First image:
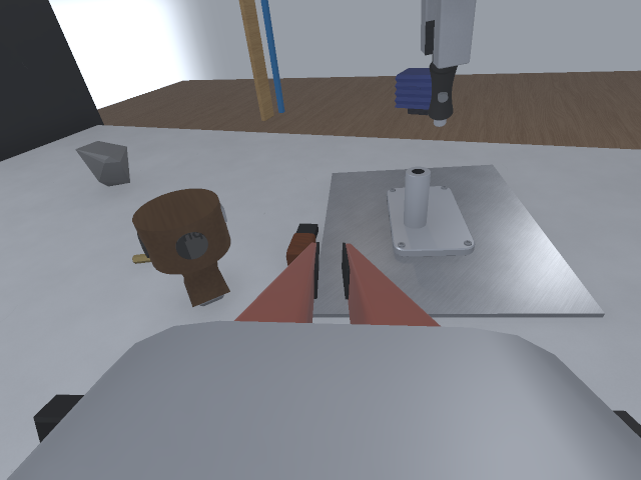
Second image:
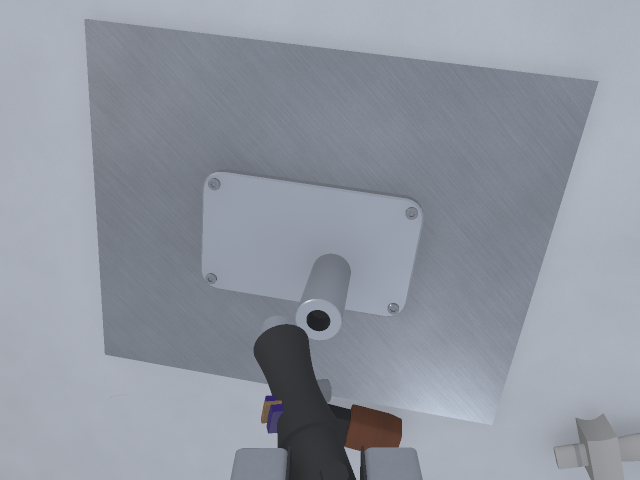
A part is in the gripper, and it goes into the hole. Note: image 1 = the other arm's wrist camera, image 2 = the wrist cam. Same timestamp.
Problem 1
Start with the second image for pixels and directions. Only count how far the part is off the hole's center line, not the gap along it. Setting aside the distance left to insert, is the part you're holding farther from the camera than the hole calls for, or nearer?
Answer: Nearer
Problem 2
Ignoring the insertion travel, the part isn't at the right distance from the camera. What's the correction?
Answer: Move it farther from the camera.
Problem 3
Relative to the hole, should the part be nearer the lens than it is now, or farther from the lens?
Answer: Farther
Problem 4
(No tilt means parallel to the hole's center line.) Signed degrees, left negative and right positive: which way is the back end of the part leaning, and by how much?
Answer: +25°
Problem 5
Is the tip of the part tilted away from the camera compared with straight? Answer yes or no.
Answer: no
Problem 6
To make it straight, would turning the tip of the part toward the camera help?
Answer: No
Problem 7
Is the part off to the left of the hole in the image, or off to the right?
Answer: It's off to the left.
